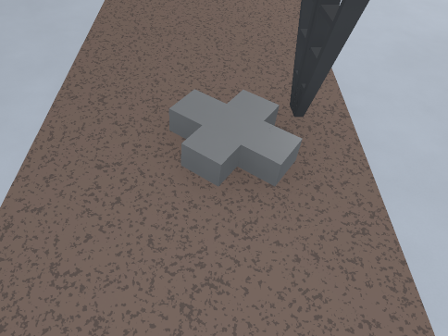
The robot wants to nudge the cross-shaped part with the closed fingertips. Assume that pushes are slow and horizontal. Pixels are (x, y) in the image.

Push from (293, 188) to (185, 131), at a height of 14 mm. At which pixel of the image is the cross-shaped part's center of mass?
(231, 134)

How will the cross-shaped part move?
It slides, and turns clockwise by about 45° (seen from above).
